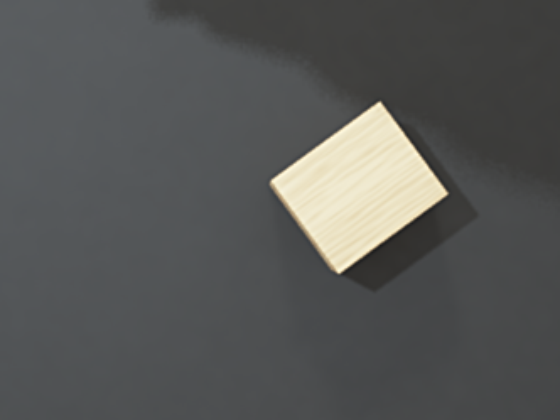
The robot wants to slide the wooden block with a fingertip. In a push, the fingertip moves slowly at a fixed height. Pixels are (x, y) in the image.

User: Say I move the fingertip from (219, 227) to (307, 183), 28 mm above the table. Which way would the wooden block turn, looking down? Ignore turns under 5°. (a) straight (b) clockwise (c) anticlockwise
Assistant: b
